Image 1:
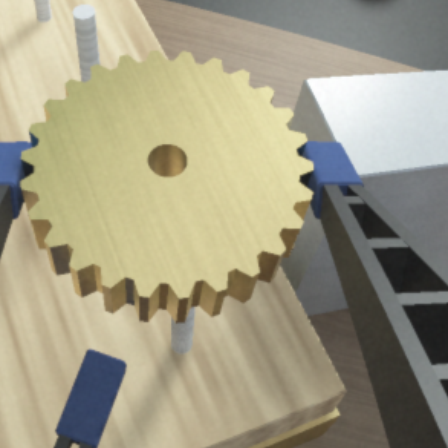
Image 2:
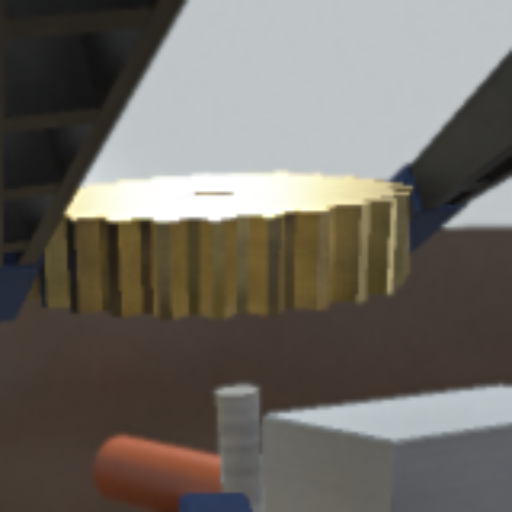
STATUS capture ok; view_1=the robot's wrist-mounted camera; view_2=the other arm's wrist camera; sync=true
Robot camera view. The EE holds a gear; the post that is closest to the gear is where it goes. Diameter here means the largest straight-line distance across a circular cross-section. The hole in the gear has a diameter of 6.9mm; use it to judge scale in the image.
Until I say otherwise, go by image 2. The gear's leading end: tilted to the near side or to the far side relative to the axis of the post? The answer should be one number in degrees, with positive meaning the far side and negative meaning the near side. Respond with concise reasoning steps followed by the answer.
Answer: If it were straight, the gear would be seen about 83° from end-on
It's seen about 80° from end-on
Its rear end leans 83 - 80 = 3° to the near side, so its leading end points to the far side
So: 3

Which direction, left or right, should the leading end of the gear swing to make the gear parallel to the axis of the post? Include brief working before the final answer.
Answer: Leading end at (209, 279)
10 mm back along its center line: (209, 202)
If it were straight, that would be at (204, 202)
The difference has a component of 4.3 px right
At about 7.69 px/mm, that's 4.3 / 7.69 = 0.6 mm
Its rear end leans asin(0.6 / 10) = 3° that way, so its leading end points left
So: Right

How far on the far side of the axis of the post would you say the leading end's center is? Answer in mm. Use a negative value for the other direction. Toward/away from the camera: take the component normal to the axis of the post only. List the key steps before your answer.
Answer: Image 2: leading end at (209, 279), post at (237, 390)
Image 1: leading end at (165, 193), post at (186, 228)
Let g be the gap along the axis, d the offset away from image 2's camera, and s the offset to the right in image 2
s ≈ -2.8 mm
In image 2 it looks 15.0 mm out along the axis: 0.98 g + 0.22 d = 15.0
In image 1 it looks 6.2 mm out along the axis: 0.53 g + 0.79 d - 0.31 s = 6.2
Solving: g = 16.2 mm, d = -4.1 mm
So: -4.1

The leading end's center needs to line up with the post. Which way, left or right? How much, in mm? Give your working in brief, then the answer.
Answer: Leading end at (209, 279), post at (237, 390)
Gap along the axis ≈ 16.3 mm
Pushed straight on, it lands at (217, 398)
Its miss has a component of 20.3 px left
Scale that way ≈ 7.18 px/mm
Offset = 20.3 / 7.18 = 2.8 mm
So: Right, 2.8 mm
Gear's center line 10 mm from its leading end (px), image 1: (167, 163)
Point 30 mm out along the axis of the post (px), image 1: (190, 135)
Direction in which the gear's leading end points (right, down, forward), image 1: [-0.03, 0.54, 0.84]
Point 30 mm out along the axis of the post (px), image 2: (224, 169)
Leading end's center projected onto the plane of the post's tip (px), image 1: (165, 239)

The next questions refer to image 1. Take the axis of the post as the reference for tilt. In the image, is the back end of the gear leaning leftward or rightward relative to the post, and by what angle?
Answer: Rightward, 2°

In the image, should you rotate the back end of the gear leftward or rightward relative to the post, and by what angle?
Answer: Leftward, 2°
